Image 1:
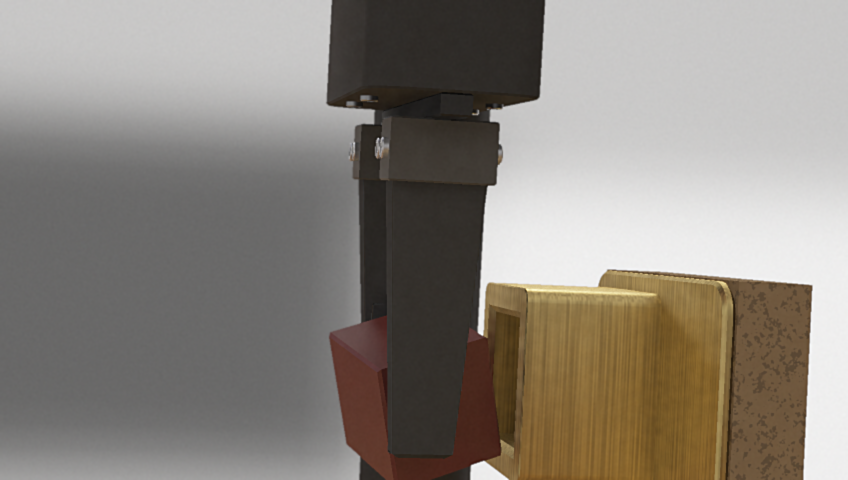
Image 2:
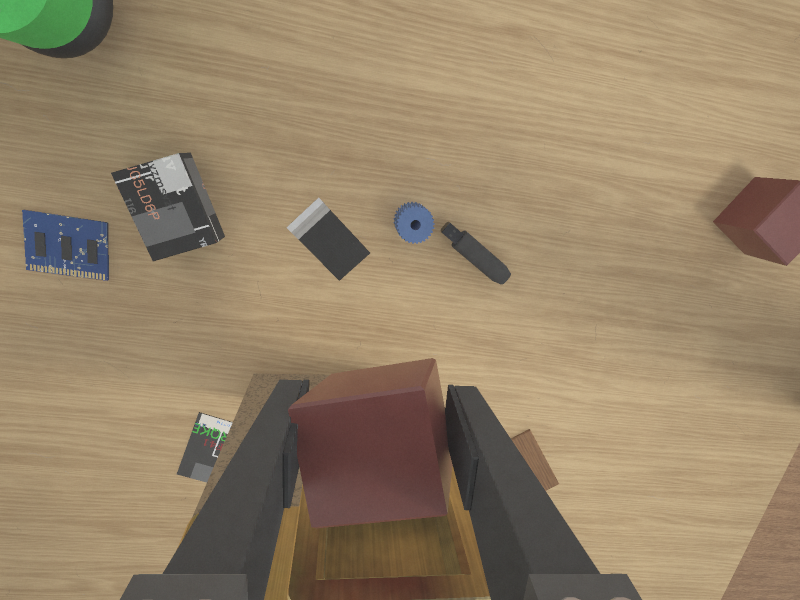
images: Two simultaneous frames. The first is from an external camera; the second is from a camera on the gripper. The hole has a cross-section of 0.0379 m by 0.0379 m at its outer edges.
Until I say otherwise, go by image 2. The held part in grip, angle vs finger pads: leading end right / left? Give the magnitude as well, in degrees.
13.6 degrees right
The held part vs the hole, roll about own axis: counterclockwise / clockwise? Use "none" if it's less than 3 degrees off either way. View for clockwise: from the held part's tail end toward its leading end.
Clockwise
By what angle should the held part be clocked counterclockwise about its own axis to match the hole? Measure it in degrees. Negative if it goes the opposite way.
14.0
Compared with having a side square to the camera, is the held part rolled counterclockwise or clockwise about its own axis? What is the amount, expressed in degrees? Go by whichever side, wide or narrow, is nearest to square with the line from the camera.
15.2 degrees clockwise
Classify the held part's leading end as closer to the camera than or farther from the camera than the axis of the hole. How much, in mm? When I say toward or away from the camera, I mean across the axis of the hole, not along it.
0 mm
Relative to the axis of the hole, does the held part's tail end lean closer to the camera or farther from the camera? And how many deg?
15.2 degrees farther
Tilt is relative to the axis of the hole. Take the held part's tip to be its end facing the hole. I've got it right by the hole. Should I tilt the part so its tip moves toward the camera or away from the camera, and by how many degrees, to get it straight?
Tip away from the camera, 15.2°
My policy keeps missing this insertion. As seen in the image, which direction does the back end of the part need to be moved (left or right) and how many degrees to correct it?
Right, 15.3 degrees
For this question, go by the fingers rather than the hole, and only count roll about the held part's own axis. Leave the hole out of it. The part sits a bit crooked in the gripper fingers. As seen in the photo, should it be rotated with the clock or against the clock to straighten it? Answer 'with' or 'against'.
against
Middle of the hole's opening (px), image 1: [500, 378]
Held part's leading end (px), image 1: [466, 376]
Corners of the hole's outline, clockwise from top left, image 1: [489, 311], [518, 318], [512, 451], [484, 432]
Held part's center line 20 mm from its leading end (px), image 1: [406, 395]
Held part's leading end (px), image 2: [390, 490]
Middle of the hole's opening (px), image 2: [389, 517]
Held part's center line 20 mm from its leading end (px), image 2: [378, 425]
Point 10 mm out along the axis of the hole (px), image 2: [391, 490]
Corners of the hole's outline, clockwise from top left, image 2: [329, 476], [438, 475], [462, 568], [323, 573]
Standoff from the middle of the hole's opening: 10 mm
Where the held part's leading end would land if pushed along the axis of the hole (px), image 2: [388, 517]
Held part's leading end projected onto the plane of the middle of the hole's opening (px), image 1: [500, 377]
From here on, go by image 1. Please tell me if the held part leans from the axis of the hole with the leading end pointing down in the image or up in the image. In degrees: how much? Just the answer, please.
17.9 degrees up
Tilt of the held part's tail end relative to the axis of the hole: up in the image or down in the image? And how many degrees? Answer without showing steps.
17.9 degrees down
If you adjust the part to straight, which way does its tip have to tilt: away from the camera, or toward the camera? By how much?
Toward the camera, 11.9 degrees
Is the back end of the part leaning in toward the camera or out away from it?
toward
